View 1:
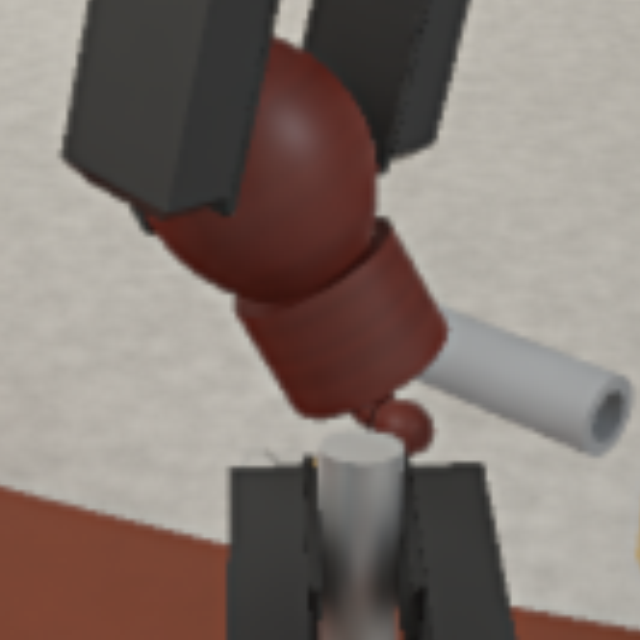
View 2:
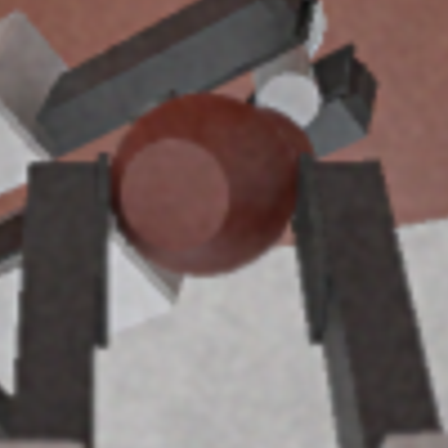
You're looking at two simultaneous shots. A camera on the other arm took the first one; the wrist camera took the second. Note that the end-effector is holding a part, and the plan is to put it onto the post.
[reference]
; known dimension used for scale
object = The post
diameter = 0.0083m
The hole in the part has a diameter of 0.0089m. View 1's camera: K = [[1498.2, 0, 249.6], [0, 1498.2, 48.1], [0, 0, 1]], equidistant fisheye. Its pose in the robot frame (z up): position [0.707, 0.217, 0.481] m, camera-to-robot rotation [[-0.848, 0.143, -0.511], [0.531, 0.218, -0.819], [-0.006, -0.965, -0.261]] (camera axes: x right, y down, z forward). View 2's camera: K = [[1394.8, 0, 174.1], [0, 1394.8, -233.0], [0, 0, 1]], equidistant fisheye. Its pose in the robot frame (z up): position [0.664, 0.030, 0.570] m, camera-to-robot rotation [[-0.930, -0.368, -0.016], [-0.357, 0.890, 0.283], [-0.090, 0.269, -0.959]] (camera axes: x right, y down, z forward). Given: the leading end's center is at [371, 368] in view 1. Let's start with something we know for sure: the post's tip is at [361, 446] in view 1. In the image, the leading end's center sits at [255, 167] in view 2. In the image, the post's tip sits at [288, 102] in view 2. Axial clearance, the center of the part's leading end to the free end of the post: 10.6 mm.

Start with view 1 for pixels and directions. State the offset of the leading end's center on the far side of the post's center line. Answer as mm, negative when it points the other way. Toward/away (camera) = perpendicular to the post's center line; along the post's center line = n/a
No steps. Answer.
-6.5
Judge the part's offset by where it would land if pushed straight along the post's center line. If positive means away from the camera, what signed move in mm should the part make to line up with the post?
+6.5 mm
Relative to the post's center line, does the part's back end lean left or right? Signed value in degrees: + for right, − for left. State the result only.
-28.9
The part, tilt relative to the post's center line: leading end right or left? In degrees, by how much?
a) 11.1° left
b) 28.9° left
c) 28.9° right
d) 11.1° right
c
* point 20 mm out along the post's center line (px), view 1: [365, 249]
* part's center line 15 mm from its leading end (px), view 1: [292, 232]
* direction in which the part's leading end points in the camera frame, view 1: [0.49, 0.86, 0.16]
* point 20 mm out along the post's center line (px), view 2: [303, 172]
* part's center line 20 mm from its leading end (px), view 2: [209, 183]
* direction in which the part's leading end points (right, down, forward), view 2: [0.31, 0.18, 0.93]
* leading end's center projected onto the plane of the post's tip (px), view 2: [249, 130]
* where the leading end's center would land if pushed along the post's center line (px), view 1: [368, 473]
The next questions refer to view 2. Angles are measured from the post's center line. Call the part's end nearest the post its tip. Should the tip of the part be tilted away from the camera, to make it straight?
No
